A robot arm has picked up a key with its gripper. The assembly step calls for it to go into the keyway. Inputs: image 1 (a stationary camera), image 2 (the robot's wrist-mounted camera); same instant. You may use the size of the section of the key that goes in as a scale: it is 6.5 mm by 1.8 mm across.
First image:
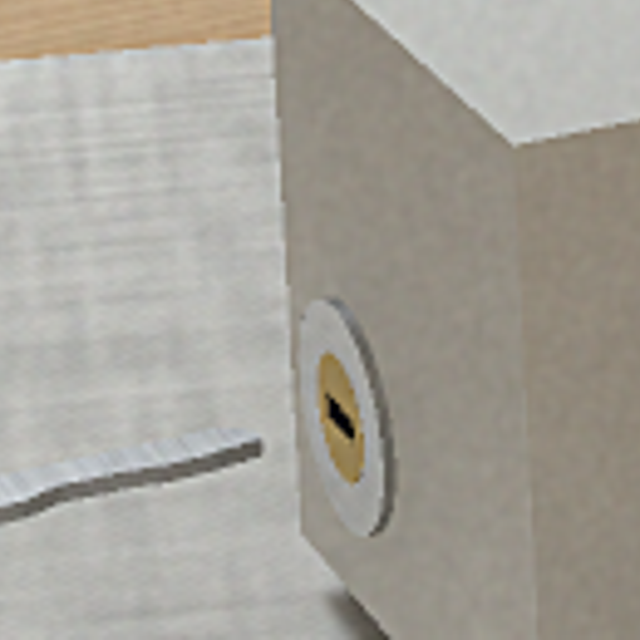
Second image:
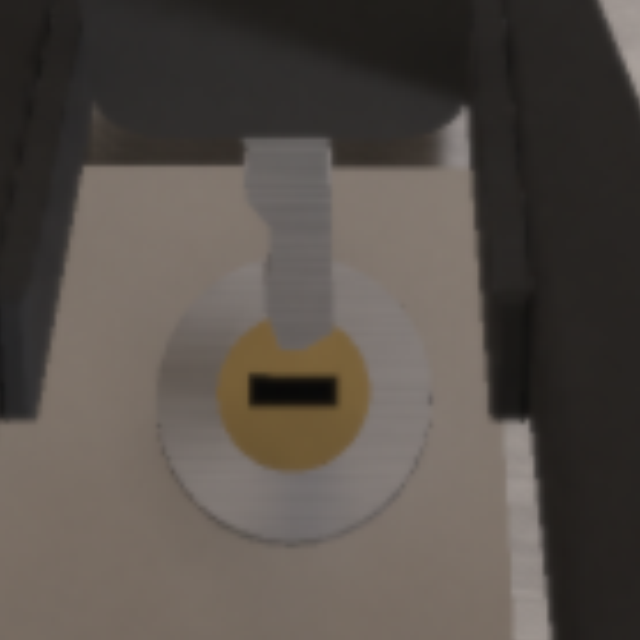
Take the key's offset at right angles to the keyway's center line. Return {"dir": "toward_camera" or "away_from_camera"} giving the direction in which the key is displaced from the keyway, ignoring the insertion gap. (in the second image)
{"dir": "away_from_camera"}

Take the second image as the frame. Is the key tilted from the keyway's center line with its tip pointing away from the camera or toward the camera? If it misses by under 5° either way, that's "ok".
ok
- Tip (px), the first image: (259, 443)
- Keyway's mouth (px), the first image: (340, 418)
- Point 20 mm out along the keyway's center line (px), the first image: (140, 462)
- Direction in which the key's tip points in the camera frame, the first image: [0.92, -0.13, 0.37]
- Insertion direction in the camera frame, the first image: [0.92, -0.13, 0.37]
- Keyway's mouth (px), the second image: (293, 390)
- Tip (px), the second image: (292, 337)
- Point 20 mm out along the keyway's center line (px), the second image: (288, 277)
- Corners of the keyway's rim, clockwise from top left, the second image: (249, 374), (338, 374), (338, 407), (248, 407)
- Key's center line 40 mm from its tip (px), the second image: (280, 72)
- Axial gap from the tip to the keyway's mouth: 8.2 mm
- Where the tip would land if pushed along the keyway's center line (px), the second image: (294, 381)
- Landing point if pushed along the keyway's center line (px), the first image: (340, 424)
